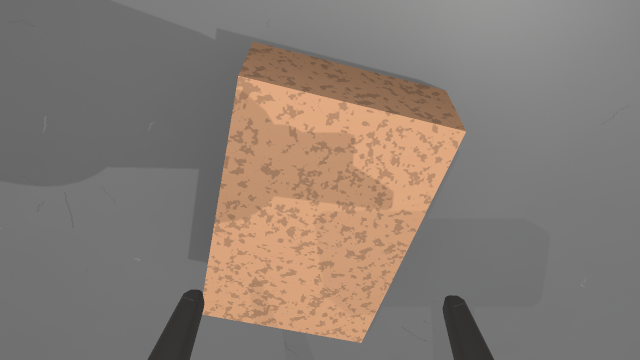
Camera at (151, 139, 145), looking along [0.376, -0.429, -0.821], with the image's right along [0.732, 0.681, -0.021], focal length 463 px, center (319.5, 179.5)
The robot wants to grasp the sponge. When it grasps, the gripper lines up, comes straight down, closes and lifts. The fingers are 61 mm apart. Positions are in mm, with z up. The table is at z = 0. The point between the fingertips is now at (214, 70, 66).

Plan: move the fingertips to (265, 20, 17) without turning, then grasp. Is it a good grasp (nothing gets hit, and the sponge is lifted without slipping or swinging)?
No.

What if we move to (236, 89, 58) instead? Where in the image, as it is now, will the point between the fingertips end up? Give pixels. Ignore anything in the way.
(432, 283)

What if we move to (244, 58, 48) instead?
(365, 320)

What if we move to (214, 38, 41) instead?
(255, 290)

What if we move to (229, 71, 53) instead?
(362, 290)
